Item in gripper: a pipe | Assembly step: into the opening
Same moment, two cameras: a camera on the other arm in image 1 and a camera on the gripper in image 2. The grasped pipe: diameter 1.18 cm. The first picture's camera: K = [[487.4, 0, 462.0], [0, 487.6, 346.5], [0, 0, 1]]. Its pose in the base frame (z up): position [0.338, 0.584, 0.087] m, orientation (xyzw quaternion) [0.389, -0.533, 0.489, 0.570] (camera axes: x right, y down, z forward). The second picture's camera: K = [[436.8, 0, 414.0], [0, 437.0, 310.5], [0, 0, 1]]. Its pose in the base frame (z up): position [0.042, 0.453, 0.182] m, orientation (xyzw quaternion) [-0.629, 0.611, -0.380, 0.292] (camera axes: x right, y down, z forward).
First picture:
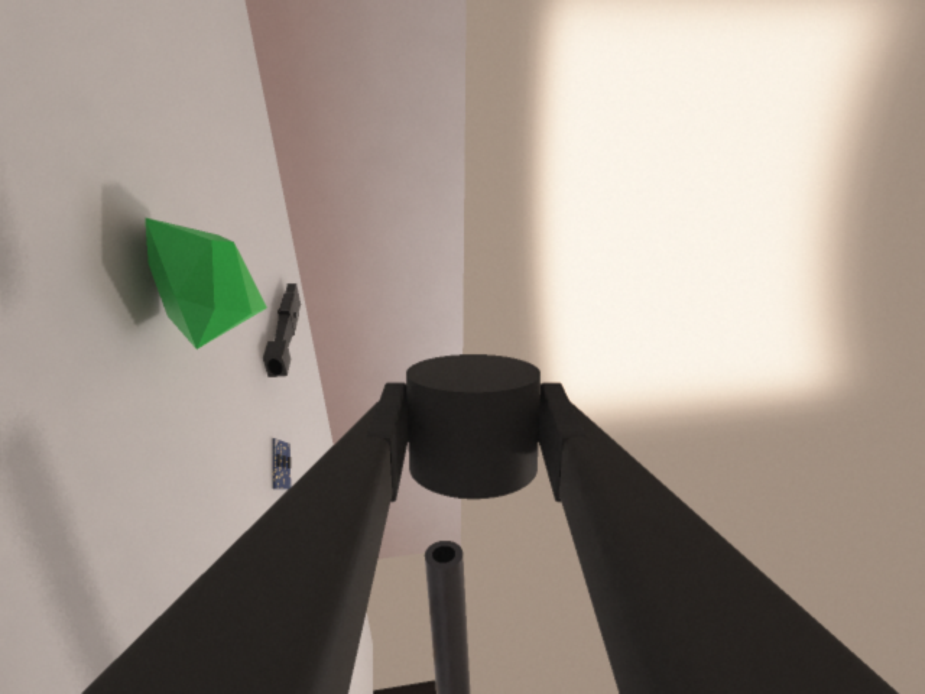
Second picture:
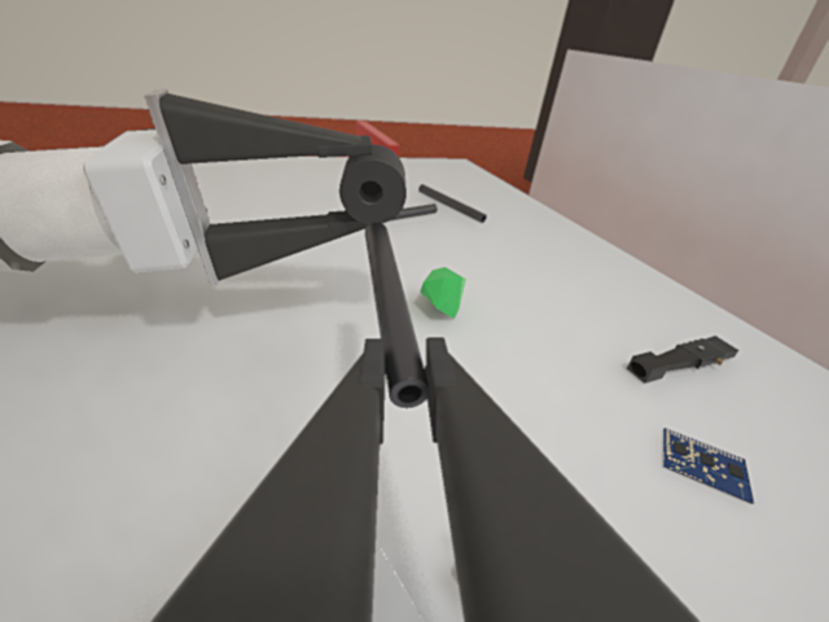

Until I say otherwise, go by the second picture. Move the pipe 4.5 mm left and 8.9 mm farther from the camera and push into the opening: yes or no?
No. That move goes the wrong way. Tilt the pipe's back end 6° left and 3° farther from the camera, pivoting on its leading end. Shift the pipe 4.5 mm left and 8.9 mm closer to the camera. Then guide it straight in.

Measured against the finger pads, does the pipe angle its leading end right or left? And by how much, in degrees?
6° left

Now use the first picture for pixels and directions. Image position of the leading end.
(443,554)

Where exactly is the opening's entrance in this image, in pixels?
(475,467)

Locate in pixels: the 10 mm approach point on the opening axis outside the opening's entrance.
(475,499)

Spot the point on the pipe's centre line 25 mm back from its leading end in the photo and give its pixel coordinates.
(448,616)

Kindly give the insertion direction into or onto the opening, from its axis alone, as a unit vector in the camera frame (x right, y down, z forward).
[0.00, -0.97, -0.23]

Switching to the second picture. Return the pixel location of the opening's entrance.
(370,192)

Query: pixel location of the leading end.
(376,233)

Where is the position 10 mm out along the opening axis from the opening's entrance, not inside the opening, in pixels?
(370,199)

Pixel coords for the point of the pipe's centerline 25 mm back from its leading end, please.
(381,255)

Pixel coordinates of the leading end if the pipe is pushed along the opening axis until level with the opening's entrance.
(377,209)

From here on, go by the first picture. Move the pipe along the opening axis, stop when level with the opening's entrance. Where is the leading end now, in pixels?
(442,462)

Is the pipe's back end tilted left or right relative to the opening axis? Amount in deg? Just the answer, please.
2° right

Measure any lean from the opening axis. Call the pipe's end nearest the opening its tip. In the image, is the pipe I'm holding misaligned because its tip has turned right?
No
